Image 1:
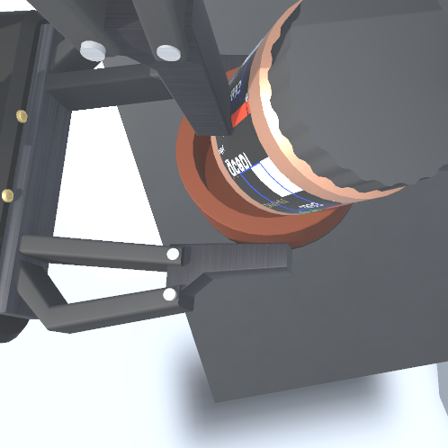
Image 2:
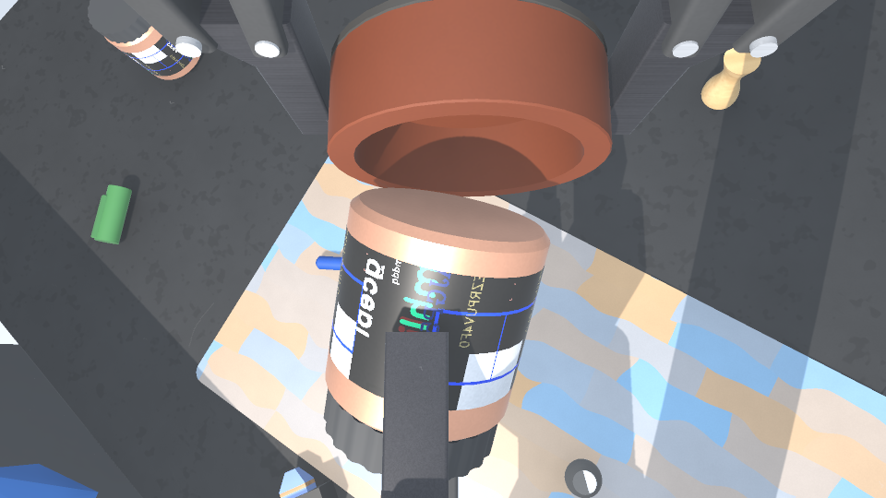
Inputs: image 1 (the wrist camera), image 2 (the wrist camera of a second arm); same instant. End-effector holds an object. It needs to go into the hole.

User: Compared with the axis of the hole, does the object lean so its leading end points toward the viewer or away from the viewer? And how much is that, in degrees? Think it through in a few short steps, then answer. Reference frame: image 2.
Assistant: If it were straight, the object would be seen about 77° from end-on
It's seen about 102° from end-on
Its rear end leans 102 - 77 = 25° away from the viewer, so its leading end points toward the viewer
Answer: toward, 25°

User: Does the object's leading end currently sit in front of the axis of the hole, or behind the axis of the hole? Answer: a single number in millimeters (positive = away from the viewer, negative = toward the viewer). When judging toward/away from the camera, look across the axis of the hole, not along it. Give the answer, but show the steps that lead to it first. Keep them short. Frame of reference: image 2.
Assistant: Image 2: leading end at [452, 211], hole at [467, 161]
Image 1: leading end at [285, 139], hole at [270, 143]
Let g be the gap along the axis, d the offset away from image 2's camera, and s the offset to the right in image 2
s ≈ -4.1 mm
In image 2 it looks 12.9 mm out along the axis: 0.95 g + 0.32 d + 0.01 s = 12.9
In image 1 it looks 5.4 mm across the axis (right is positive): 0.98 d + 0.19 s = 5.4
Solving: g = 11.5 mm, d = 6.3 mm
Answer: 6.3

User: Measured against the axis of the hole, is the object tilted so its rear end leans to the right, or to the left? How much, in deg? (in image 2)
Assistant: left, 12°
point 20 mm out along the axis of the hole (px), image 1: [265, 116]
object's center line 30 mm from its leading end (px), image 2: [431, 314]
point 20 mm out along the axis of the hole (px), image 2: [468, 238]
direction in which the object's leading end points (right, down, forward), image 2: [0.19, -0.94, -0.28]
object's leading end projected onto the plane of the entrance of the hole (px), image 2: [452, 169]
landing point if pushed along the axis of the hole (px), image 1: [287, 153]

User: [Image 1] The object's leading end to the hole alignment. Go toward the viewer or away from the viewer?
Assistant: away

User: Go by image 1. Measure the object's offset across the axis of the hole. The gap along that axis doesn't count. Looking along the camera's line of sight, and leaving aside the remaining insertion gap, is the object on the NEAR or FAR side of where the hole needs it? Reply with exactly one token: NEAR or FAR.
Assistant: NEAR
